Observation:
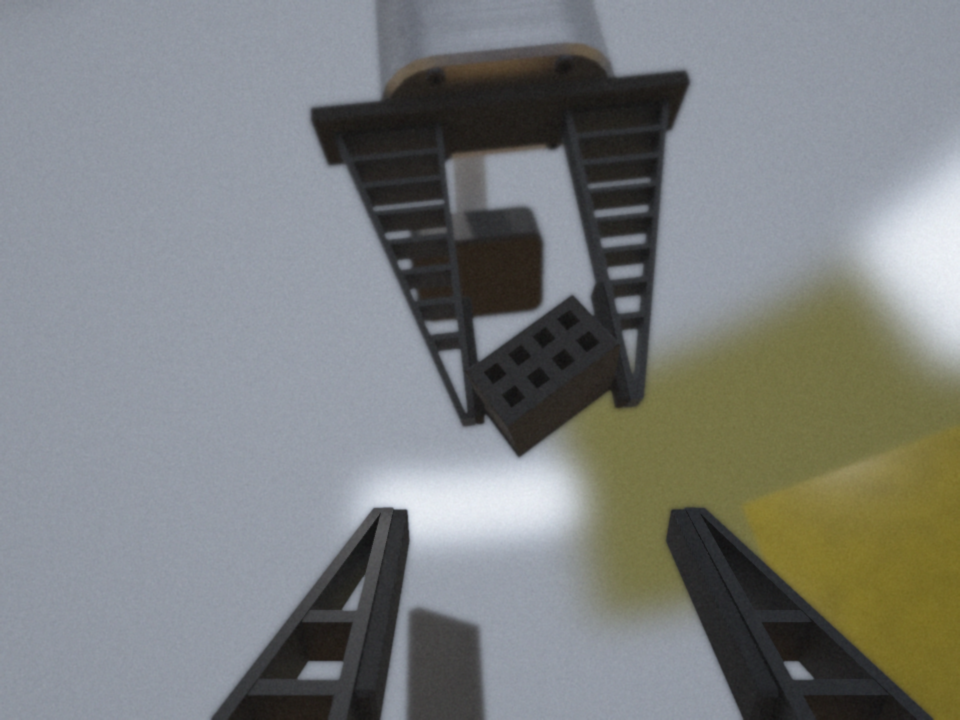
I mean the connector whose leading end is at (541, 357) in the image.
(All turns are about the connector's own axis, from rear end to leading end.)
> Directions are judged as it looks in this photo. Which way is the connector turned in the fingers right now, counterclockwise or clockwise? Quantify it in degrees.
28.4 degrees counterclockwise
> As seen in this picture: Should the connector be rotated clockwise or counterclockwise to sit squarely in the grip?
Clockwise
